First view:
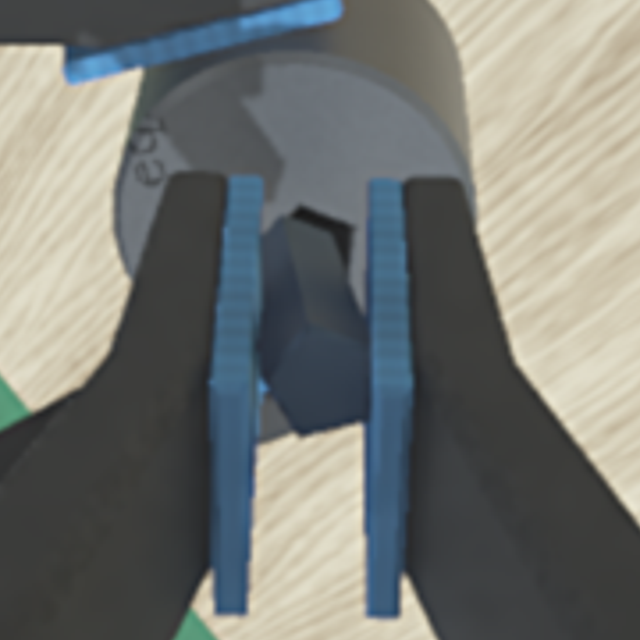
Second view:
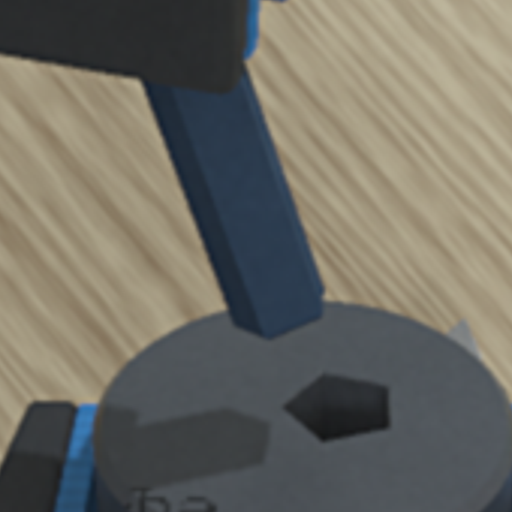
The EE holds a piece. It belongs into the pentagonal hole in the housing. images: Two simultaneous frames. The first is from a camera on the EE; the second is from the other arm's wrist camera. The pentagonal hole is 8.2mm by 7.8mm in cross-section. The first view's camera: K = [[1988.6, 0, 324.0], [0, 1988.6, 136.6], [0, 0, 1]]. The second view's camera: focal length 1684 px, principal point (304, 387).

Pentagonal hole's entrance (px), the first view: (311, 249)
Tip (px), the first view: (291, 257)
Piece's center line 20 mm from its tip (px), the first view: (303, 305)
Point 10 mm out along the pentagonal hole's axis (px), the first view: (307, 310)
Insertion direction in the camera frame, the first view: [0.02, -0.43, 0.90]
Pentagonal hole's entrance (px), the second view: (340, 405)
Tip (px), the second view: (285, 316)
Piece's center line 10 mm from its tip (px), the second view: (238, 188)
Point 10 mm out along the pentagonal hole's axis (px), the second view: (342, 291)
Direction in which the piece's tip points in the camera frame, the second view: [0.31, 0.84, 0.45]
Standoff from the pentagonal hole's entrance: 8 mm
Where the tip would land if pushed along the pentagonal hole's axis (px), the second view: (285, 409)
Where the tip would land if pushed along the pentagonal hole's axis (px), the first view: (295, 209)

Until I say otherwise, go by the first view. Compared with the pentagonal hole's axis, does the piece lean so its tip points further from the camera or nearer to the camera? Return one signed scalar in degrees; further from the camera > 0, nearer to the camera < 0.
20

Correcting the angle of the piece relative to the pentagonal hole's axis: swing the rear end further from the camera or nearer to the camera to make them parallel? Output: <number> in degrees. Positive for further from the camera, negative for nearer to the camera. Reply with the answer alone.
20

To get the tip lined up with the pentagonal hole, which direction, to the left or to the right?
Right

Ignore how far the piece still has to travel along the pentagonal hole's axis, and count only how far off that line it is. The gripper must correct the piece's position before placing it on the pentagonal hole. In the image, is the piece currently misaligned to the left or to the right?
To the left

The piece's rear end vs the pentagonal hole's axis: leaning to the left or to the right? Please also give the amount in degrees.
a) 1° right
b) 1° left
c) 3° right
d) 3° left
c

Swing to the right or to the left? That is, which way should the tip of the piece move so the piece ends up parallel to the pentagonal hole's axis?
Right

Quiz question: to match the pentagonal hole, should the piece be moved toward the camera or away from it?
Away from it

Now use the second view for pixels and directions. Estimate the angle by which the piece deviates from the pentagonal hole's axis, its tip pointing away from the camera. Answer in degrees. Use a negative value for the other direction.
-9

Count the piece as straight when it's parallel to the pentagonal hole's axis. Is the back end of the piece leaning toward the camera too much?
No
